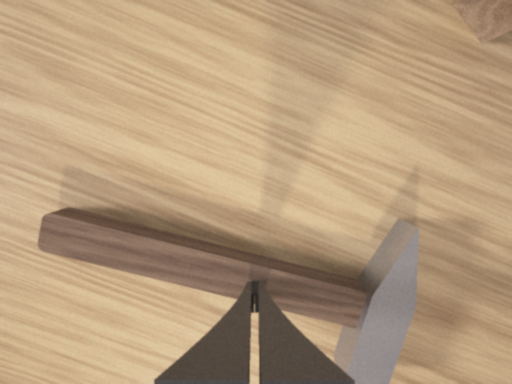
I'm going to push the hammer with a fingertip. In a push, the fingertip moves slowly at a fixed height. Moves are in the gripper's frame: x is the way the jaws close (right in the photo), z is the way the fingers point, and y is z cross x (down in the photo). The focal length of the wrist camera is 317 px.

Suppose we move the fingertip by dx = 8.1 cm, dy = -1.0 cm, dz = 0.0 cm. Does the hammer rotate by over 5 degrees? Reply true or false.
true
